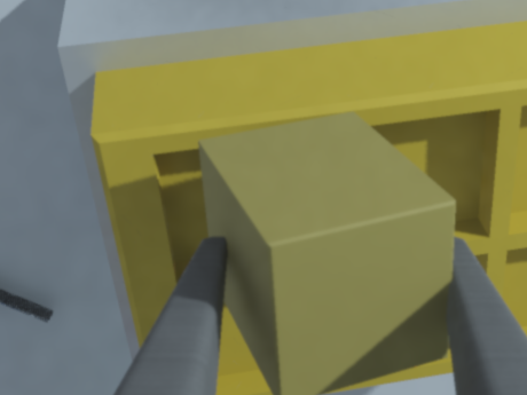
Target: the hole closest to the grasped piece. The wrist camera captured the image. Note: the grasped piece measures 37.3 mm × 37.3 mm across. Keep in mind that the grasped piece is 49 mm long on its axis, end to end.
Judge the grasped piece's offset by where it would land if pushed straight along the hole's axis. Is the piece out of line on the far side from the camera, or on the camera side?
On the camera side, 10.1 mm.
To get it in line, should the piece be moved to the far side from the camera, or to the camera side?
To the far side from the camera, 10.1 mm.
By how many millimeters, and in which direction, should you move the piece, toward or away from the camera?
10.1 mm away from the camera
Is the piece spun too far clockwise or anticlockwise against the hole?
clockwise
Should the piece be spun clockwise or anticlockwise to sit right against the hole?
anticlockwise
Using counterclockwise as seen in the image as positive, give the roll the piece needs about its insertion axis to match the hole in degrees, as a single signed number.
2
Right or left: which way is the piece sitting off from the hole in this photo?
right
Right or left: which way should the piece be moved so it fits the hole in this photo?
left
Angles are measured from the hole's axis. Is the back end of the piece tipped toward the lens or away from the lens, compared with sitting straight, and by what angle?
Toward the lens, 4°
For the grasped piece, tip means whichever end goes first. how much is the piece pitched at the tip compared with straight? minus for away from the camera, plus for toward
-4°
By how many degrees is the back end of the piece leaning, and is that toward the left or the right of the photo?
12°, toward the right.
